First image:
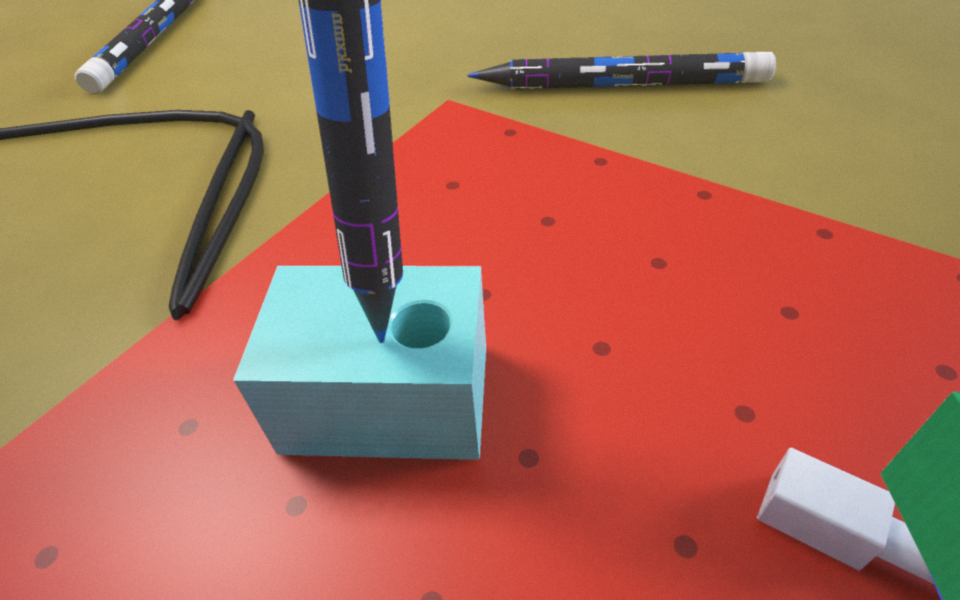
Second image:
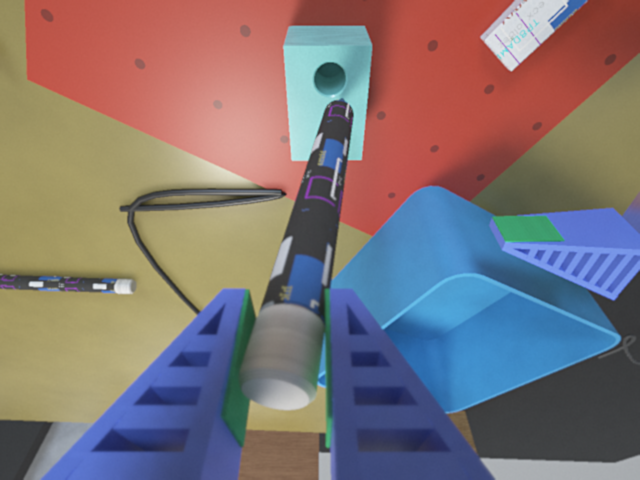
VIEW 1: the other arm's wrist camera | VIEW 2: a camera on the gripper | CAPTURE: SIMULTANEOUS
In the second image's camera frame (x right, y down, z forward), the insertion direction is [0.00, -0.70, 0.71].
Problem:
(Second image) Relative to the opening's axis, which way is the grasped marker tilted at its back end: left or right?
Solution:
Left

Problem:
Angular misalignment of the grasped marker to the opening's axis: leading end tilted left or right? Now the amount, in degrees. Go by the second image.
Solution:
7° right

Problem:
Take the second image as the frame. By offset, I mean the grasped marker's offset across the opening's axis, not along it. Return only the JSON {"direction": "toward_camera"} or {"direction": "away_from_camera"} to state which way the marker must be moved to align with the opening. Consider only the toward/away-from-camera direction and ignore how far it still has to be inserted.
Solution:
{"direction": "toward_camera"}

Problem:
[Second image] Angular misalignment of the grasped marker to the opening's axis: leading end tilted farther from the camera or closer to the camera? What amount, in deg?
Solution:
4° farther

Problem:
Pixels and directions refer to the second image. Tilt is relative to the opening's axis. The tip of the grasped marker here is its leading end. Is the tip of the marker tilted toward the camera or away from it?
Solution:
away

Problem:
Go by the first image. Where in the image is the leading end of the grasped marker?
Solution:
(381, 341)

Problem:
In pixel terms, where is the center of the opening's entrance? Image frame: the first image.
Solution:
(420, 323)

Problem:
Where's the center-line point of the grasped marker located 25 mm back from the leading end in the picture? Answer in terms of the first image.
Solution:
(370, 252)

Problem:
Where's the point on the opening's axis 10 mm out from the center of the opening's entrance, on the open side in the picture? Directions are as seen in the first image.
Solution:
(415, 294)

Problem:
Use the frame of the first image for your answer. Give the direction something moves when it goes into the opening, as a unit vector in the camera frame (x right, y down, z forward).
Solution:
[0.05, 0.68, 0.74]

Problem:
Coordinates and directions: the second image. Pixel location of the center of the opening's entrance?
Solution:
(330, 79)

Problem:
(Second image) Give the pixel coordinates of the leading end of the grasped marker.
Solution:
(342, 99)

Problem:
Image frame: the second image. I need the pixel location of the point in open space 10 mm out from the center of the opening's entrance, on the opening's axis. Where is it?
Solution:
(330, 88)

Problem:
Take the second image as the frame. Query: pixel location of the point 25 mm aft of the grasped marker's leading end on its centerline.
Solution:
(337, 120)

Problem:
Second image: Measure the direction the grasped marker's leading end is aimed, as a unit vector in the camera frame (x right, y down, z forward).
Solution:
[0.13, -0.66, 0.74]

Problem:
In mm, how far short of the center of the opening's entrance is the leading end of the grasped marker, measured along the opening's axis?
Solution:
0 mm

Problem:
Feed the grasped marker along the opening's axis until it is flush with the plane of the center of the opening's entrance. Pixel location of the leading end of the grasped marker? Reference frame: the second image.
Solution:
(342, 98)

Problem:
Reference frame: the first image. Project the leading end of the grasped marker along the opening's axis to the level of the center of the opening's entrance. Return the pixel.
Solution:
(381, 342)
